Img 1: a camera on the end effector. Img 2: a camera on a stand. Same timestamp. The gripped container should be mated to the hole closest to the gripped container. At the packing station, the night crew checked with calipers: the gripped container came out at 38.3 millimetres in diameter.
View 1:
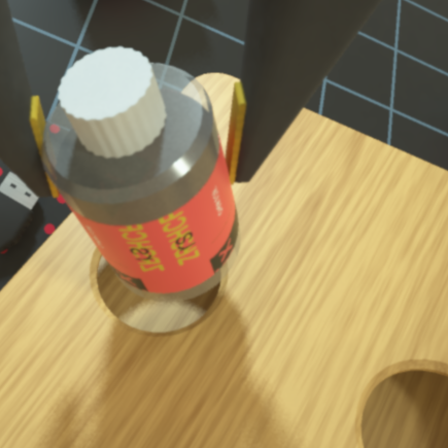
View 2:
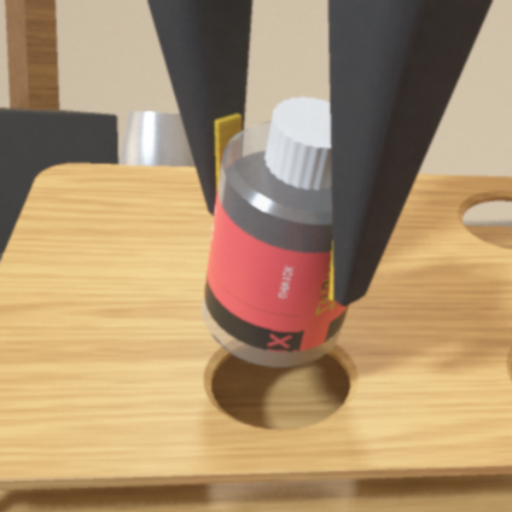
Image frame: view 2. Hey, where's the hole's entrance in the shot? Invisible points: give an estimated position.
(281, 375)
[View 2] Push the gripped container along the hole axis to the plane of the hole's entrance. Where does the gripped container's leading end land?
(272, 366)
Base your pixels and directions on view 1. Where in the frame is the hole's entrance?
(158, 268)
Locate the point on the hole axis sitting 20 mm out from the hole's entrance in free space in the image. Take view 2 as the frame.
(283, 320)
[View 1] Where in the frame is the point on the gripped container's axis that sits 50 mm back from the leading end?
(127, 133)
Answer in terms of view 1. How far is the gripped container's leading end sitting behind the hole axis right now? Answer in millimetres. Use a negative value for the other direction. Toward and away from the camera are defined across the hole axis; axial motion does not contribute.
-0.2
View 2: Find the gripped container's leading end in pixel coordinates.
(272, 318)
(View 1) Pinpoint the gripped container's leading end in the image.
(174, 241)
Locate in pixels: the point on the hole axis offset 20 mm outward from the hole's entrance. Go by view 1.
(157, 236)
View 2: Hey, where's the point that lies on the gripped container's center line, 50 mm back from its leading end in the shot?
(303, 177)
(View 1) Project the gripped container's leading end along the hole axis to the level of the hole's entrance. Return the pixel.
(174, 269)
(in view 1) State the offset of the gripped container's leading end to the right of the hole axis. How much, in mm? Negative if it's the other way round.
+5.0
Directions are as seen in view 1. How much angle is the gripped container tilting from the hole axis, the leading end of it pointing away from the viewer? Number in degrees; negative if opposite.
+1
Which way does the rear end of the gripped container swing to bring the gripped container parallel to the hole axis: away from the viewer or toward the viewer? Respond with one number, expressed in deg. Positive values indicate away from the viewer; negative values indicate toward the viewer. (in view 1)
+1
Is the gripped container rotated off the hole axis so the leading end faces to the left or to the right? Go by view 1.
right
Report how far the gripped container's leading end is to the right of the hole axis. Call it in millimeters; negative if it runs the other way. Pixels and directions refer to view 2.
-2.8
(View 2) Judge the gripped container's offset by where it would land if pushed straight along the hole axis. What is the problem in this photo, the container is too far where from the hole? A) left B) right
A
